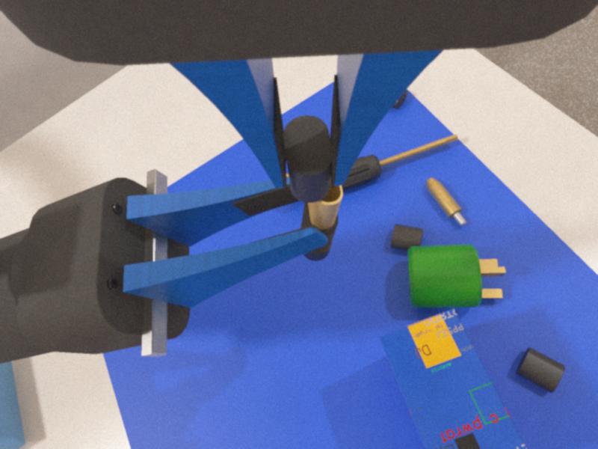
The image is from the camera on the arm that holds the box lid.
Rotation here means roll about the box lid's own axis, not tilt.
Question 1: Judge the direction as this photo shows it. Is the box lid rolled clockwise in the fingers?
No
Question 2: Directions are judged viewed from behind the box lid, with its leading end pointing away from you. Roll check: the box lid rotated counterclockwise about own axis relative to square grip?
Yes
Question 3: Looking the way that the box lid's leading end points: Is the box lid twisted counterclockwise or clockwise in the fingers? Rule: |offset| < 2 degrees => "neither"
Counterclockwise
